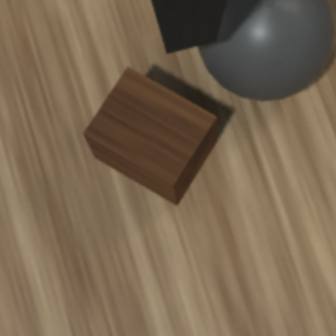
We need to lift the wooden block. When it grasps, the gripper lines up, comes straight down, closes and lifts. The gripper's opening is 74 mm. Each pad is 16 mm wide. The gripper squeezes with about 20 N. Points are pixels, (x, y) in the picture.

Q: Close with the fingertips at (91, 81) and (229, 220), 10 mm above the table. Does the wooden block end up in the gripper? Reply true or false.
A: true
